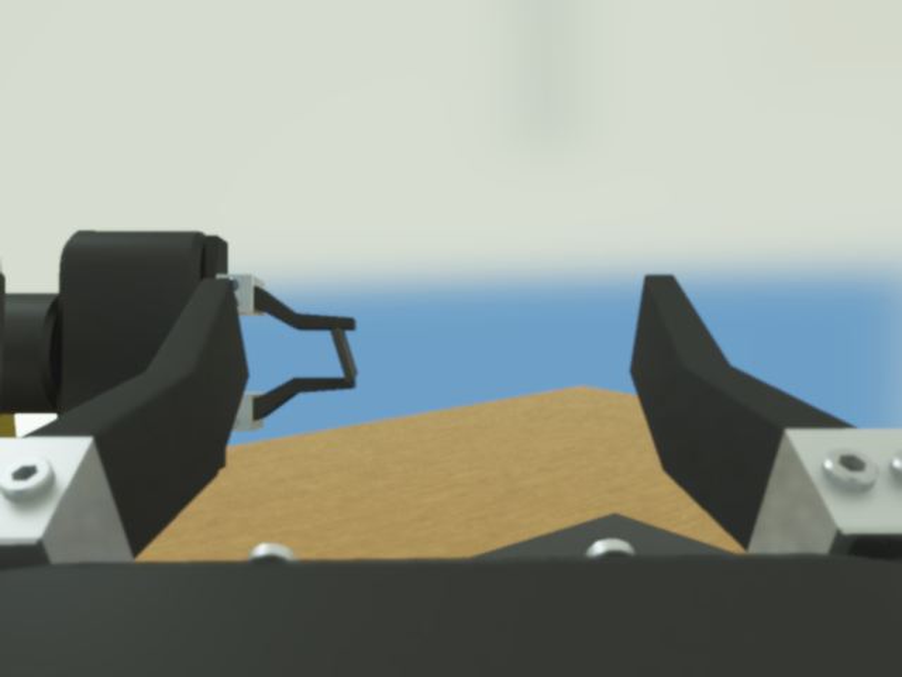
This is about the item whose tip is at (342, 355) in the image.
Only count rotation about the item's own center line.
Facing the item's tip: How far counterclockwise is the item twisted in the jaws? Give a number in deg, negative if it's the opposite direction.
18
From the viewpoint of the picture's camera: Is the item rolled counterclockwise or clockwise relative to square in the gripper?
counterclockwise
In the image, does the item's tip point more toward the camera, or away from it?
toward
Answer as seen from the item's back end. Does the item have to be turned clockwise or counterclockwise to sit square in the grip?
counterclockwise
